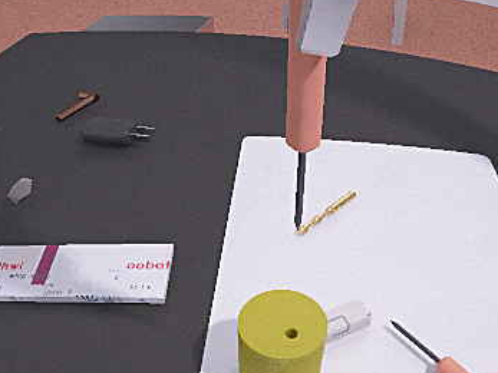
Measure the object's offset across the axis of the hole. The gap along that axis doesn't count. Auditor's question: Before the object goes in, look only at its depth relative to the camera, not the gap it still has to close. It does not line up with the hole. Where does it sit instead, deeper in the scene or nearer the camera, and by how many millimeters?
Deeper in the scene, 2.9 mm
